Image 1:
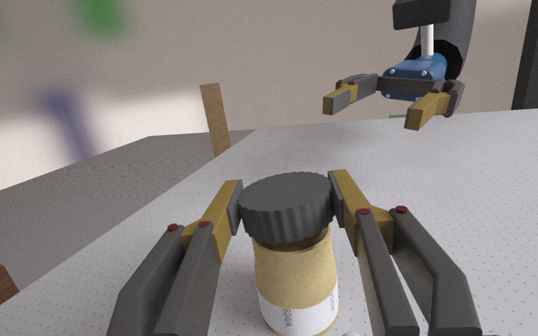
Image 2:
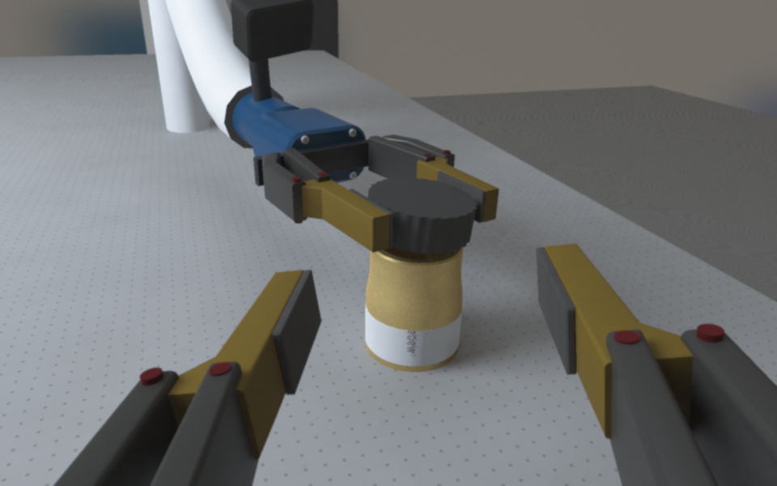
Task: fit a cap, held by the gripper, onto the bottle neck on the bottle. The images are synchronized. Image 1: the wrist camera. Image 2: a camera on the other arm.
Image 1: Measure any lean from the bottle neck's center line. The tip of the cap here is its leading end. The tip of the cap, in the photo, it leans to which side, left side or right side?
right
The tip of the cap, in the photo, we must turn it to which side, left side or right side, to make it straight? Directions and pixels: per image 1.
left
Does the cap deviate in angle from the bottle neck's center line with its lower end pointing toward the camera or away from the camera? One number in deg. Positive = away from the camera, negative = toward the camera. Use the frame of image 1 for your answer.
-3
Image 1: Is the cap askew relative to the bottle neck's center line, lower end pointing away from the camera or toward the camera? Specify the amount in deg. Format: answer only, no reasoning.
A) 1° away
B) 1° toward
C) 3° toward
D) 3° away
C
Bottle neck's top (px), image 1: x=289, y=226
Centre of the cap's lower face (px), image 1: x=288, y=216
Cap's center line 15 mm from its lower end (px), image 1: x=284, y=194
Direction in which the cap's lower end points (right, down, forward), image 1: [0.20, 0.94, 0.29]
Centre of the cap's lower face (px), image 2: x=417, y=229
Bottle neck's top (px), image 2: x=416, y=242
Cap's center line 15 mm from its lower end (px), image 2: x=421, y=203
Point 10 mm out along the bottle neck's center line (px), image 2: x=417, y=225
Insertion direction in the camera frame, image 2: [-0.02, 0.90, 0.44]
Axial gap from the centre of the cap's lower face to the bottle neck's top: 8 mm
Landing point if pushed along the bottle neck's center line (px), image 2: x=417, y=242
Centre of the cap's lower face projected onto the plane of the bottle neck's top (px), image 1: x=289, y=226
